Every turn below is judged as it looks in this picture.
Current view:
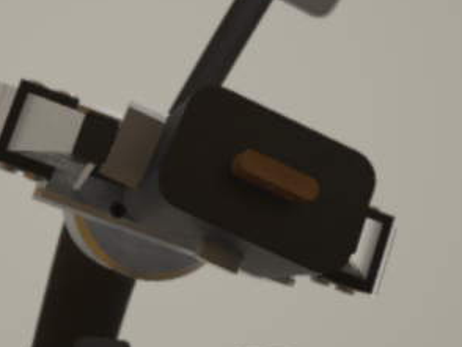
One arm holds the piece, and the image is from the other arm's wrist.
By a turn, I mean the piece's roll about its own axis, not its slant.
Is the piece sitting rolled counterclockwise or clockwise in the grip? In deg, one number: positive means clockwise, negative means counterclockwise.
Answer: 5

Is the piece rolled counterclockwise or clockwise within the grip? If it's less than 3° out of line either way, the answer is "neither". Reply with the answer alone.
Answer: clockwise
